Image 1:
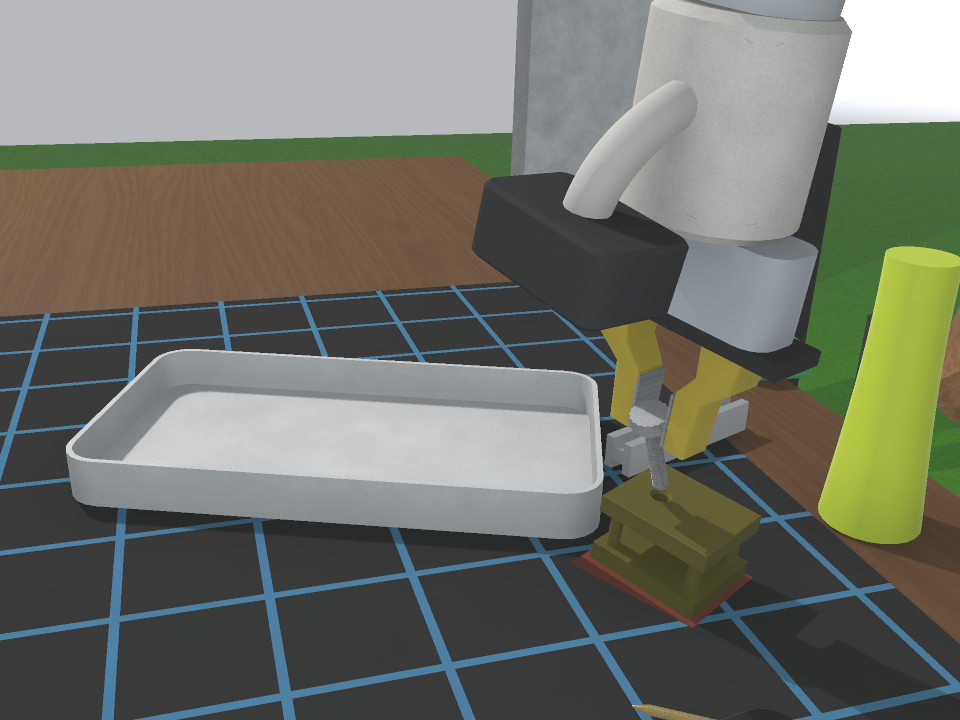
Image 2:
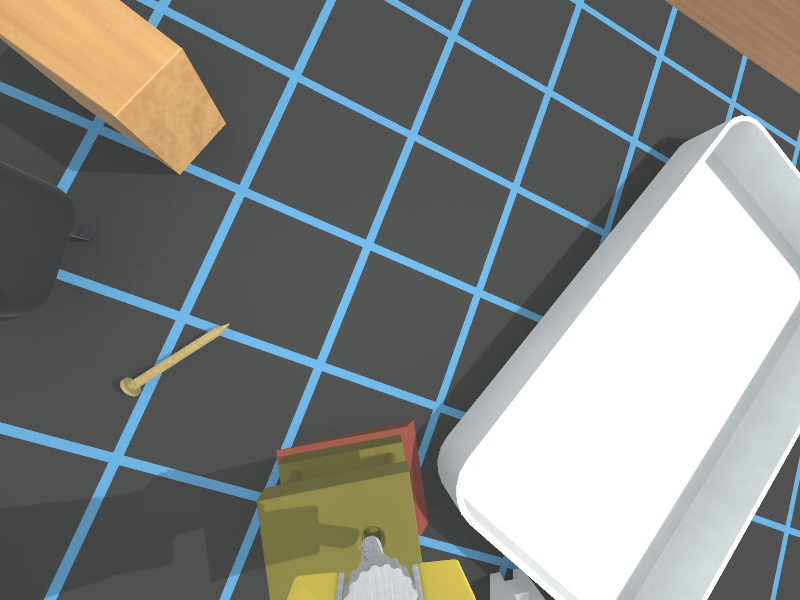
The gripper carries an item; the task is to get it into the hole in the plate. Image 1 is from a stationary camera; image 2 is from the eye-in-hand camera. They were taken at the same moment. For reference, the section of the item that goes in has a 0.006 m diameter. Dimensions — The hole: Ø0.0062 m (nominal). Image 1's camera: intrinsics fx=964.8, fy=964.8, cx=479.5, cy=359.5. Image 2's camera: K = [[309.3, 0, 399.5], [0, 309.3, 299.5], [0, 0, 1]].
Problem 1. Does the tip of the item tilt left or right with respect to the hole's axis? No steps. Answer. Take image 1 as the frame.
right

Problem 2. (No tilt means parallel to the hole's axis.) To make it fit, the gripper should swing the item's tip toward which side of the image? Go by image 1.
Left

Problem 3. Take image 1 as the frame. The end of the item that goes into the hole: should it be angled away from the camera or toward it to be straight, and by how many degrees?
Toward the camera, 16°

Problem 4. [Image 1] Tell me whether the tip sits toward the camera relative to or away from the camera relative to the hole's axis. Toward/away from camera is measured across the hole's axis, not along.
toward

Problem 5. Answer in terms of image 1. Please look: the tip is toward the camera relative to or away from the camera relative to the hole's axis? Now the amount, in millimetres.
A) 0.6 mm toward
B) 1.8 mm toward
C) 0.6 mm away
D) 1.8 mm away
B
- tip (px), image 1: (660, 484)
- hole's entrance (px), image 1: (661, 495)
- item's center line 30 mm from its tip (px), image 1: (651, 427)
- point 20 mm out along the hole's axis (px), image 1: (671, 451)
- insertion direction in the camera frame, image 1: [-0.11, 0.88, 0.45]
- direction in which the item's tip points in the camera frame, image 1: [0.22, 0.76, 0.61]
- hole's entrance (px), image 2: (371, 540)
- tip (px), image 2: (371, 547)
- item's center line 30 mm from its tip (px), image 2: (378, 596)
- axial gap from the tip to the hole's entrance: 5.7 mm
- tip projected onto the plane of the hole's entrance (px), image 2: (371, 533)
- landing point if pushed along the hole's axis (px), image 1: (657, 497)
